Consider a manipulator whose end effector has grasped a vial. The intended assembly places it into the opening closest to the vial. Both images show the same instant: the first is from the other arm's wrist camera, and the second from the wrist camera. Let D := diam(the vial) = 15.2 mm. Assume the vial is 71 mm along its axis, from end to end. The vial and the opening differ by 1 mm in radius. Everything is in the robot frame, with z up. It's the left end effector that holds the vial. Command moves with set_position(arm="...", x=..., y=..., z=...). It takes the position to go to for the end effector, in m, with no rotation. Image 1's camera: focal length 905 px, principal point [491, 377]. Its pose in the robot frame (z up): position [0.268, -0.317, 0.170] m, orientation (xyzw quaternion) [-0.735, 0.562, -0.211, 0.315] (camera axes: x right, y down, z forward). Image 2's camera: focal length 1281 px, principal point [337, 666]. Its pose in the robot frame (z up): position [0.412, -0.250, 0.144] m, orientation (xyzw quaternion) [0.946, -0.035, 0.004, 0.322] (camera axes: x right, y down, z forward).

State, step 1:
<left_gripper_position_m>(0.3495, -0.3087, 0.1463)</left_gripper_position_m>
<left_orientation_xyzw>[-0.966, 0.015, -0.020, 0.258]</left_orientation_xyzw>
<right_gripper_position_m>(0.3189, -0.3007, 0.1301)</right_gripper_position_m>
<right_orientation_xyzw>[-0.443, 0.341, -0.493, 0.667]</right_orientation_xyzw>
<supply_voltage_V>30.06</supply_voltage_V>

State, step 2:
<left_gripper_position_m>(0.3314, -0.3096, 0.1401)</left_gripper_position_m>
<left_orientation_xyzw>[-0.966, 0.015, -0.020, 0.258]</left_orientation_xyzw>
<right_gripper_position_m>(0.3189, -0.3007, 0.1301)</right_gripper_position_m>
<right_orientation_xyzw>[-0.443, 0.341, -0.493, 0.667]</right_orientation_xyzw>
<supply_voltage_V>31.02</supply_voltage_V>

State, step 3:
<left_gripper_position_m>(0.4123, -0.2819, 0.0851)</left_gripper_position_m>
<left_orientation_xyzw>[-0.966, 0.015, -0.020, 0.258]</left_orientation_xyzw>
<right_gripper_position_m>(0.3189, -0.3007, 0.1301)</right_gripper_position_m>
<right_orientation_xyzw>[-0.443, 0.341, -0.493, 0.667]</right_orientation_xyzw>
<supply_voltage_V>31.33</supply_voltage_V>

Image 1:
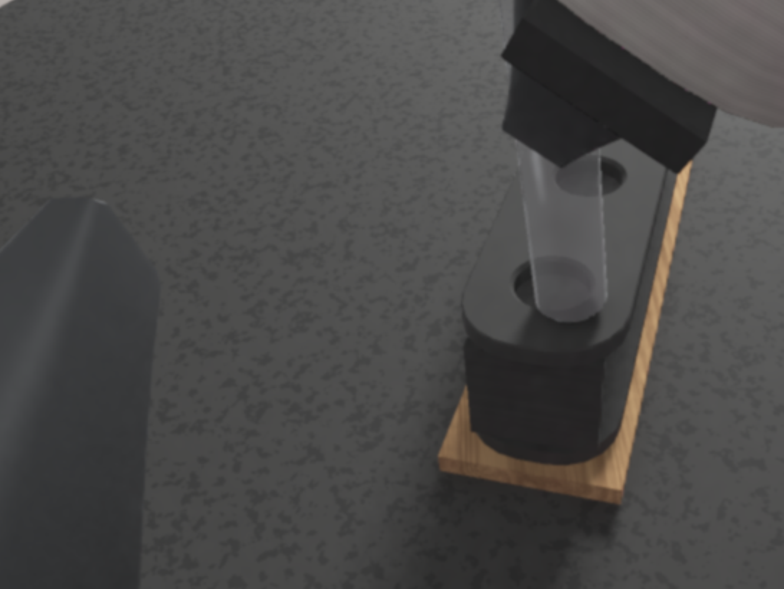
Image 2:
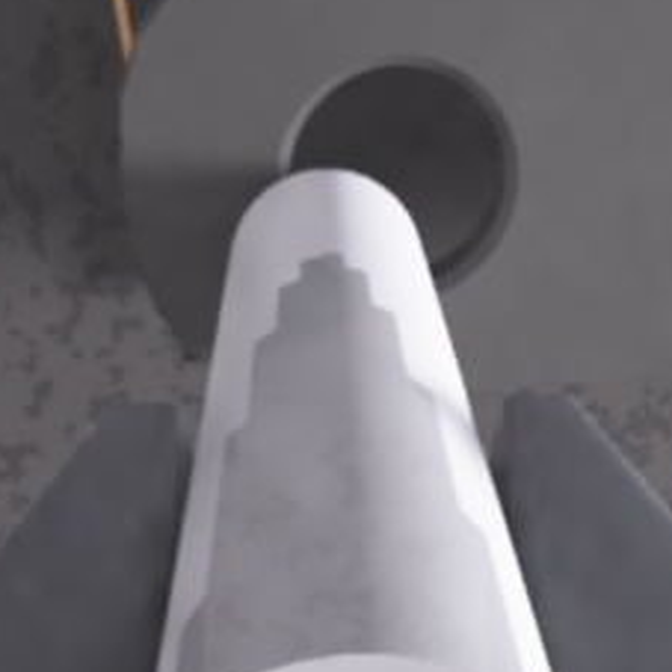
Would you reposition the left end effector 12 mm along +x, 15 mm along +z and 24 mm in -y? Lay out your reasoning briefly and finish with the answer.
Now at (0.4123, -0.2819, 0.0851)
Move by (0.0120, -0.0240, 0.0150)
x: 0.4123 + 0.0120 = 0.4243
y: -0.2819 - 0.0240 = -0.3059
z: 0.0851 + 0.0150 = 0.1001
So: set_position(arm="left", x=0.4243, y=-0.3059, z=0.1001)

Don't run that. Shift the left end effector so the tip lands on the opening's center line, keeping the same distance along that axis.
set_position(arm="left", x=0.4183, y=-0.2763, z=0.0851)

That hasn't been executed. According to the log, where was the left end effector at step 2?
(0.3314, -0.3096, 0.1401)
